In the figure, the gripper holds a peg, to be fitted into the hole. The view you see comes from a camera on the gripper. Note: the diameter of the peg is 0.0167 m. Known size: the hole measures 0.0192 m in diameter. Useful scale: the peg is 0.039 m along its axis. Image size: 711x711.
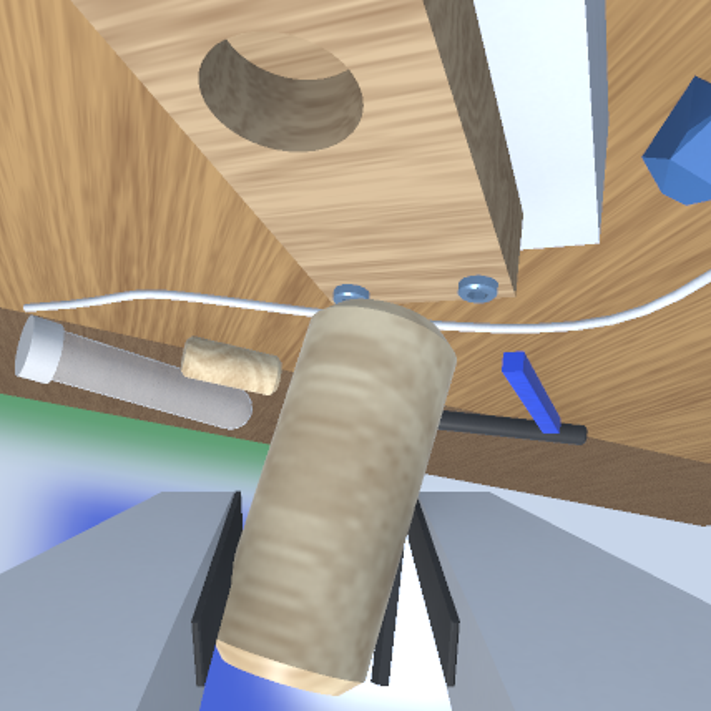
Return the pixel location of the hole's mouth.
(281, 98)

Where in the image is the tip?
(387, 327)

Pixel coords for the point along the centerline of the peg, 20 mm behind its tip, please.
(335, 499)

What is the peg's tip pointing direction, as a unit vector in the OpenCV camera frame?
[0.29, -0.95, 0.14]

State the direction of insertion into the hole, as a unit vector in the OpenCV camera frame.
[0.13, -0.98, 0.14]

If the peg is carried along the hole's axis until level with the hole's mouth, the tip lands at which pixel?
(413, 114)

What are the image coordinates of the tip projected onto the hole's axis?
(249, 310)

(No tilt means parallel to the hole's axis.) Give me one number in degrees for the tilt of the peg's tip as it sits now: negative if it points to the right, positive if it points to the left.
-10°

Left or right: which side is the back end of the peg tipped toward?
Left

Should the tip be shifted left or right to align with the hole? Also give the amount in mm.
15 mm left

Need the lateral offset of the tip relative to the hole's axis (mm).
15
